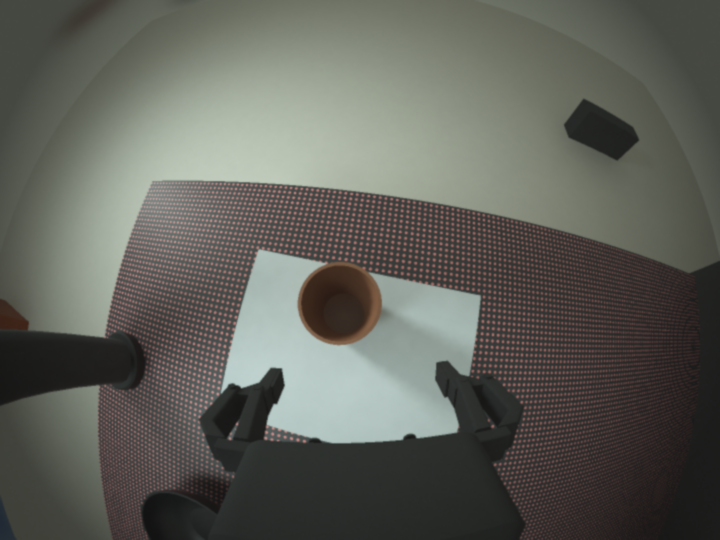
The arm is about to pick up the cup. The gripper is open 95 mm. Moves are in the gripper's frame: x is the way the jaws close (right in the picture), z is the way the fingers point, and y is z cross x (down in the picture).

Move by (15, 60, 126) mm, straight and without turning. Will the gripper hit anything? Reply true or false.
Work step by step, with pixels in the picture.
Path of the gripper's tip: (359, 376) to (373, 365)
Height above the table: 165 mm to 26 mm
Nothing is in the way.
Answer: false

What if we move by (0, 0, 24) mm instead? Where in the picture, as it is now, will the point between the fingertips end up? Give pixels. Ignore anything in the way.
(359, 359)

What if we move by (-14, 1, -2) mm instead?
(336, 380)

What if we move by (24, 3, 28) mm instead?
(393, 358)

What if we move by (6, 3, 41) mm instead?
(366, 351)
